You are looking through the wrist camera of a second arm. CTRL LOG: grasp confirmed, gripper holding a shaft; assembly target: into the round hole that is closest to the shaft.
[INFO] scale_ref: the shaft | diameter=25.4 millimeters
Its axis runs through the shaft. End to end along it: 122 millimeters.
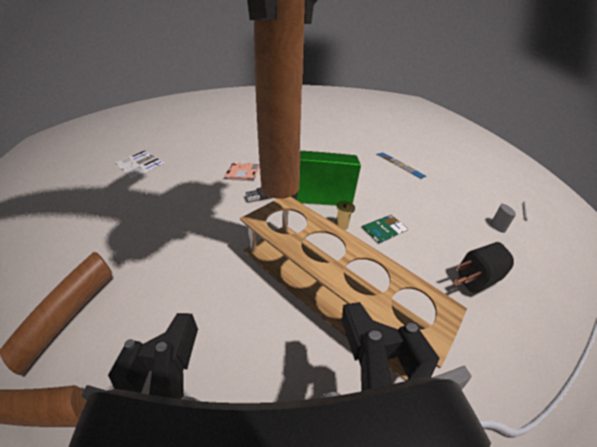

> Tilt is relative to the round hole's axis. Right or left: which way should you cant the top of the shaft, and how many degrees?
Right, 2.1 degrees

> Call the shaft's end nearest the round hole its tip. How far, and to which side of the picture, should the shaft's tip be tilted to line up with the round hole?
2.1° to the left

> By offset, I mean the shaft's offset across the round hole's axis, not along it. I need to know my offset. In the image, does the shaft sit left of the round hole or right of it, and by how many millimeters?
Left of it, 5.2 mm

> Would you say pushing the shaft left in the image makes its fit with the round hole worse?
Yes

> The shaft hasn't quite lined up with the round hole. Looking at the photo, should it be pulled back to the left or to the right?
It should be pulled back to the right.

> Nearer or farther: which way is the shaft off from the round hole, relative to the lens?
Farther
